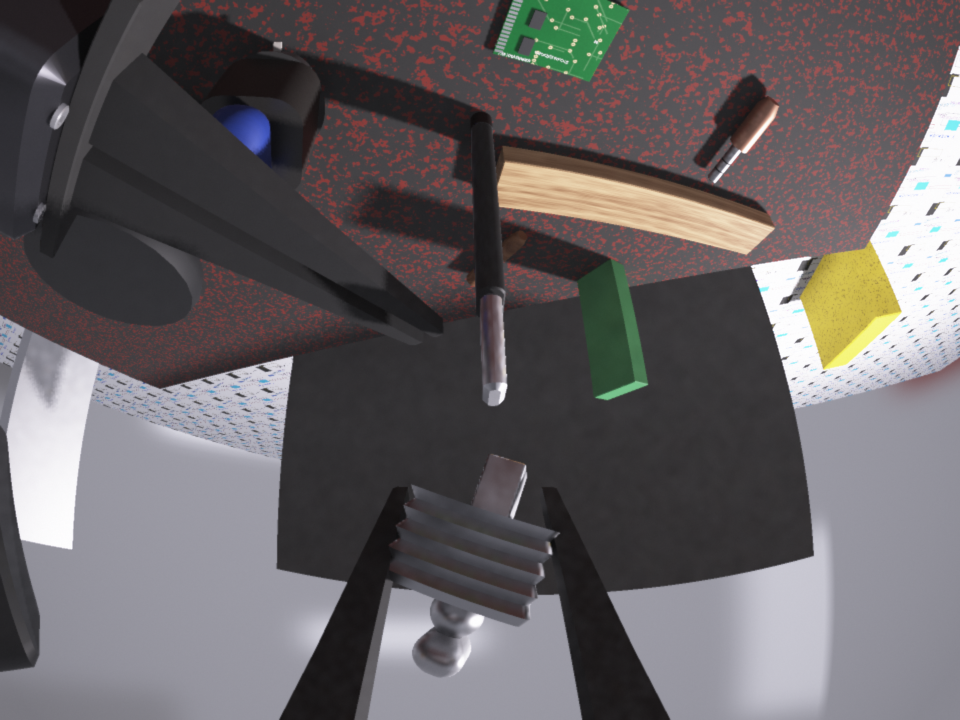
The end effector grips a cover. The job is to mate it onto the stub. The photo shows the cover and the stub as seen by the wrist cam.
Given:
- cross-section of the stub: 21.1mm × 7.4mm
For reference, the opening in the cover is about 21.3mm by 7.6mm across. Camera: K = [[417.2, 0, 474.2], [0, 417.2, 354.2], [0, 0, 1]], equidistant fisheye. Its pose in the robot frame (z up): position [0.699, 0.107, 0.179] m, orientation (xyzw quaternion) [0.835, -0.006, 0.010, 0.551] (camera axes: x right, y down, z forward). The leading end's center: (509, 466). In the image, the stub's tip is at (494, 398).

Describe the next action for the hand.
Tilt the cover's back end 20° right, pivoting on its leading end. Twist it 8° clockwise, as seen from its back end. Shift the cover 4 mm left and 2 mm closer to the camera. Then guide it straight on.
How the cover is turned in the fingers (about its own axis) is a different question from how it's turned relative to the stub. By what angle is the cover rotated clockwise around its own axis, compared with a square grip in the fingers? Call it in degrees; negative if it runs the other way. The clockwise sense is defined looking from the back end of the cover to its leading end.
-7
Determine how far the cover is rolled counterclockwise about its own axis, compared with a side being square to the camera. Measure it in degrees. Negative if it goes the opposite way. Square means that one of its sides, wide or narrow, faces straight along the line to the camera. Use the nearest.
+6
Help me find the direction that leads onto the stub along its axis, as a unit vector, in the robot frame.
[0.00, 0.00, -1.00]
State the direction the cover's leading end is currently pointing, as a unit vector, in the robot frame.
[0.35, -0.01, -0.94]
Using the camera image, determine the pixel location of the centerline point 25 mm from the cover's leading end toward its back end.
(483, 541)
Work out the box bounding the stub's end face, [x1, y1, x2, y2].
[488, 390, 500, 405]
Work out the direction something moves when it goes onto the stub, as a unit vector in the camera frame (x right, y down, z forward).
[-0.02, -0.92, 0.39]
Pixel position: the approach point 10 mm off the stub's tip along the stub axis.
(495, 428)
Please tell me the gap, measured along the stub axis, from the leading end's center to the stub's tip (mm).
22
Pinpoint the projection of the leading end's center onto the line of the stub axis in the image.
(496, 466)
